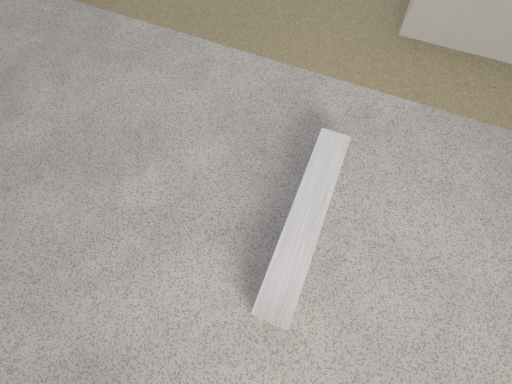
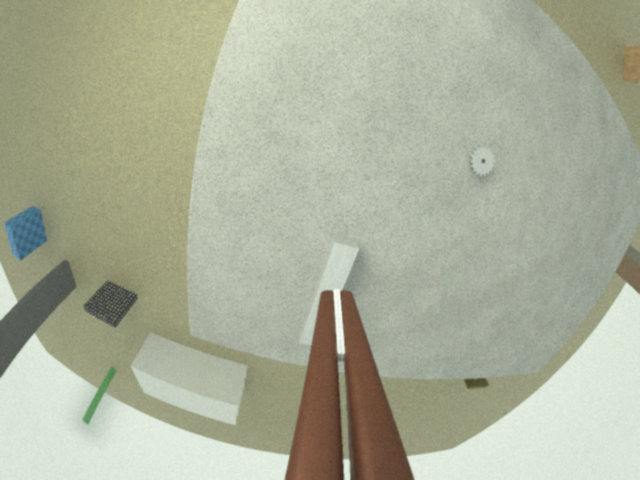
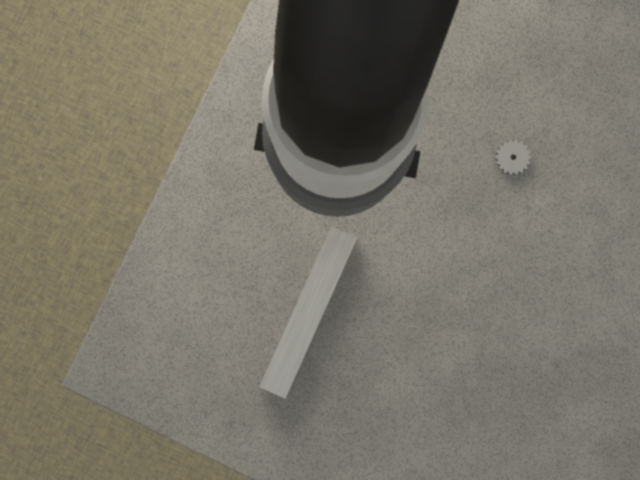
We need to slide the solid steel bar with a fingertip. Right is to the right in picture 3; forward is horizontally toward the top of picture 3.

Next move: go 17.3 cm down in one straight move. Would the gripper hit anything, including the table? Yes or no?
Yes
